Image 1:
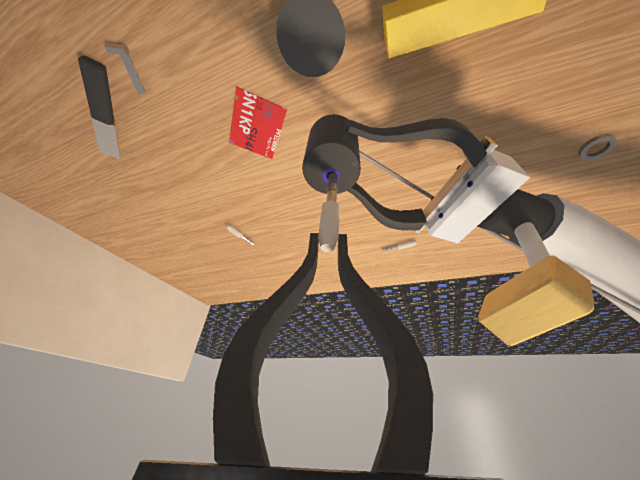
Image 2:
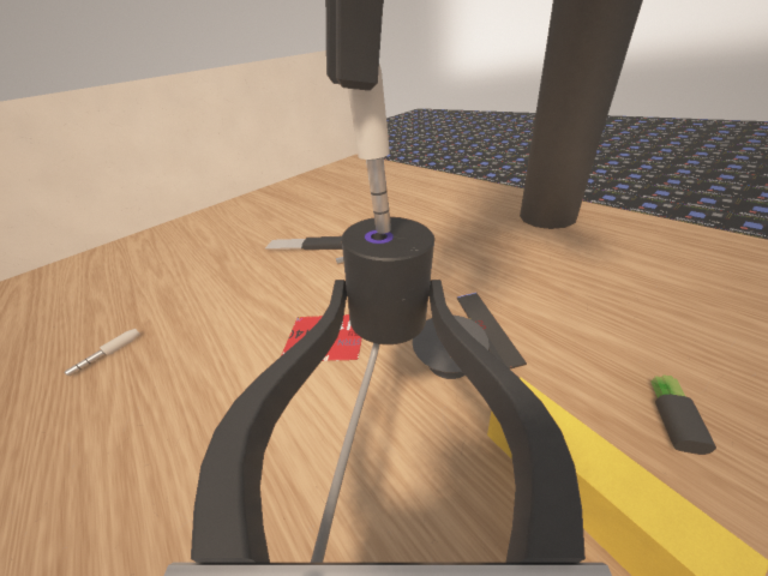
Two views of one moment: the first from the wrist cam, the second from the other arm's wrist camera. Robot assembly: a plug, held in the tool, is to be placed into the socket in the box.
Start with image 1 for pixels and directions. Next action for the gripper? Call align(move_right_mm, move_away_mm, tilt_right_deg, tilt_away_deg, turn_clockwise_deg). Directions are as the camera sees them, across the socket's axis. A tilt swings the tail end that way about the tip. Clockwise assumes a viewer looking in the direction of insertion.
align(-1.5, 1.7, 1, -6, 0)
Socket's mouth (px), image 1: (331, 176)
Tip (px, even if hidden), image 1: (333, 176)
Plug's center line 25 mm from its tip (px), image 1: (331, 201)
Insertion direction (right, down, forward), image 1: [0.06, -0.72, 0.69]
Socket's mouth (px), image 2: (379, 236)
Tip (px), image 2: (384, 231)
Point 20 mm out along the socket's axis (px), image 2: (378, 188)
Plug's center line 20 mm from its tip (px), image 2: (377, 183)
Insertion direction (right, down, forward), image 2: [0.00, 0.79, 0.61]
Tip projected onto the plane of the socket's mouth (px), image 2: (384, 237)
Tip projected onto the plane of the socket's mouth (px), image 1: (333, 174)
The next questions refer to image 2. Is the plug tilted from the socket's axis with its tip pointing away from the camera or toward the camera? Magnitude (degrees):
Away, 1°
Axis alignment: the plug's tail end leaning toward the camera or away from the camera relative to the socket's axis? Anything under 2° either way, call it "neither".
neither
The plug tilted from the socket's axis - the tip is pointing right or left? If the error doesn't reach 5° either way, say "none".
Right
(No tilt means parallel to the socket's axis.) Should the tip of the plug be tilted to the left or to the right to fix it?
The tip should be tilted to the left.
